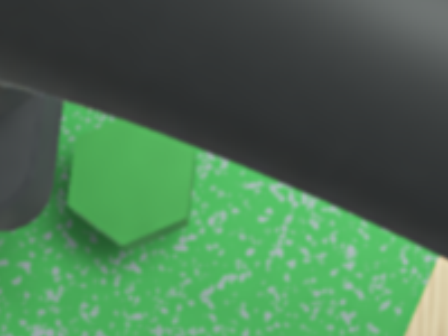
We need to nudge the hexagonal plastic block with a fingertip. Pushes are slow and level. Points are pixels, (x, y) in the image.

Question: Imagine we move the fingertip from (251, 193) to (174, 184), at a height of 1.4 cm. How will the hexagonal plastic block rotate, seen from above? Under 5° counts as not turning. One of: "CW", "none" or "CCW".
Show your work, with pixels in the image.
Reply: In the image, it goes mostly left.
The center of mass is at (133, 181).
The push's line passes through the center of mass.
Pushing left, through the center of mass, slides it with almost no turn.
Answer: none
